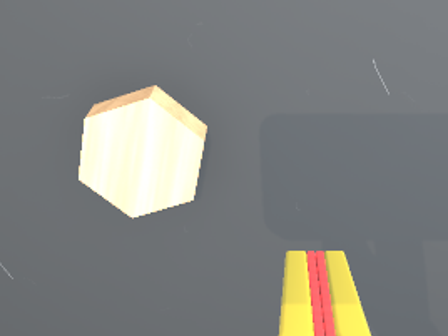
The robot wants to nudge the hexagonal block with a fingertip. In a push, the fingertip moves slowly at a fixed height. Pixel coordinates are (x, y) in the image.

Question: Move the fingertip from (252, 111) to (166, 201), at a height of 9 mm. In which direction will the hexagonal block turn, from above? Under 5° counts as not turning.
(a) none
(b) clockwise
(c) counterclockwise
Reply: b
